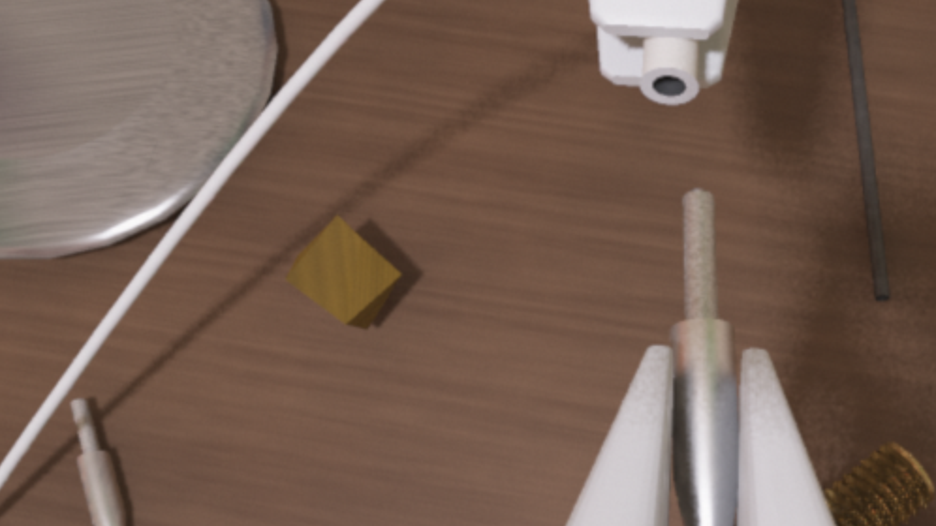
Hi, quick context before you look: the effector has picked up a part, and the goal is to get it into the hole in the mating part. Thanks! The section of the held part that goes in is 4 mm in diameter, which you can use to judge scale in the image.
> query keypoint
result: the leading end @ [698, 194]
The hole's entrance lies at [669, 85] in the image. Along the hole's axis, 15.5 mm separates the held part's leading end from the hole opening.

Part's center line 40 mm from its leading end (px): [707, 509]
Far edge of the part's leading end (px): [697, 199]
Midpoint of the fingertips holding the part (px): [706, 384]
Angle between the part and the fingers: 23°
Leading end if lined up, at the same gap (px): [663, 192]
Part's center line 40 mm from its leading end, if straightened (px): [683, 507]
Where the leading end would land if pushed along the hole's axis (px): [703, 87]
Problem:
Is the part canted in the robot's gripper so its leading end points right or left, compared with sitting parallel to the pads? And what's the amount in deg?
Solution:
Left, 3°
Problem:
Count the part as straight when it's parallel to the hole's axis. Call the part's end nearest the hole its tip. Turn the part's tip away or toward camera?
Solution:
away
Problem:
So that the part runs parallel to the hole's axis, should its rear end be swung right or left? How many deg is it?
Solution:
Left, 4°
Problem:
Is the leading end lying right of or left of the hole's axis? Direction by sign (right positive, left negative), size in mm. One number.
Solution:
+4
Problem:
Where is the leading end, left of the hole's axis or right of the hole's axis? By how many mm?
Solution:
Right, 4 mm
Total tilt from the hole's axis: 4°
